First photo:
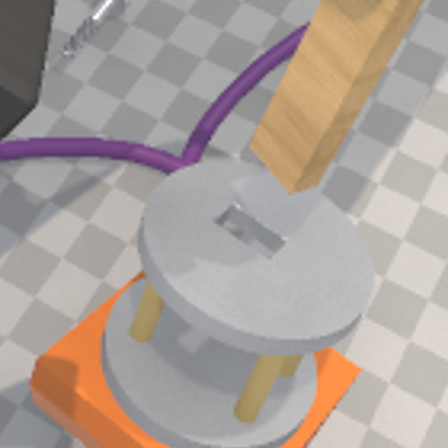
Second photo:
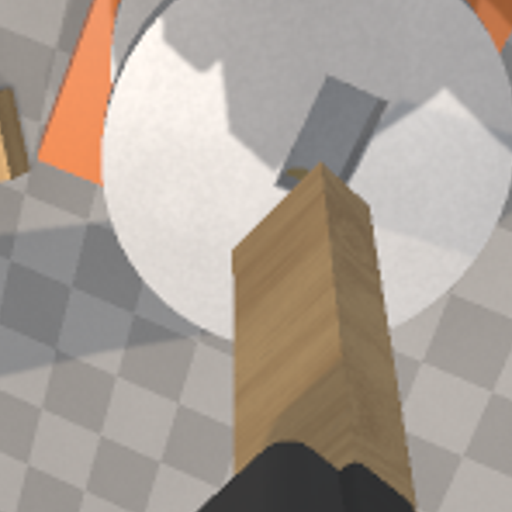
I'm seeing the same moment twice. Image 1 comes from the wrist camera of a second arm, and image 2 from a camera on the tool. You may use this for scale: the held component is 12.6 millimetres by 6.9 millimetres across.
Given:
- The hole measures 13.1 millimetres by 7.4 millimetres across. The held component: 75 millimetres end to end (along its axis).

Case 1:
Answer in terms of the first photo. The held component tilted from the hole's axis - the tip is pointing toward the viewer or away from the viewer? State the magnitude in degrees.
away, 1°
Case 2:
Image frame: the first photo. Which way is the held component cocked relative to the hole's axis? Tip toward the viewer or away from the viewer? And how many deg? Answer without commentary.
away, 1°
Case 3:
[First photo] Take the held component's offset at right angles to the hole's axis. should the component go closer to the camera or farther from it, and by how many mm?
farther from the camera, 5.1 mm
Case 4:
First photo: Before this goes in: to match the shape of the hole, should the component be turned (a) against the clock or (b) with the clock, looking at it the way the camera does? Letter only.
a
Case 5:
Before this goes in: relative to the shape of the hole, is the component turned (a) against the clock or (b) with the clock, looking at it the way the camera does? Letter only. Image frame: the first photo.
b
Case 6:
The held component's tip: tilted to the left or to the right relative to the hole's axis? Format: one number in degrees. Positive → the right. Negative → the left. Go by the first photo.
-4
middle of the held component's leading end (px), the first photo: [282, 165]
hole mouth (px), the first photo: [250, 230]
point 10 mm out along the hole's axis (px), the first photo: [265, 194]
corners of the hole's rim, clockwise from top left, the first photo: [213, 220], [233, 203], [286, 240], [268, 258]
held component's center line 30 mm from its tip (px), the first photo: [350, 39]
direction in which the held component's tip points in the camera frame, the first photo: [-0.32, 0.73, 0.61]
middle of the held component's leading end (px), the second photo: [300, 227]
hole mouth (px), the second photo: [331, 145]
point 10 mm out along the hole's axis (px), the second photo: [339, 179]
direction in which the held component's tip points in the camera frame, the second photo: [0.03, -0.68, 0.73]
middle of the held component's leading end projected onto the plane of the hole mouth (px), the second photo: [285, 147]
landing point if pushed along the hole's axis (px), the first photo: [247, 247]
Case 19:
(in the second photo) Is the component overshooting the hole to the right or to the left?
left
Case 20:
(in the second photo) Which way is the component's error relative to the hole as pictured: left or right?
Left
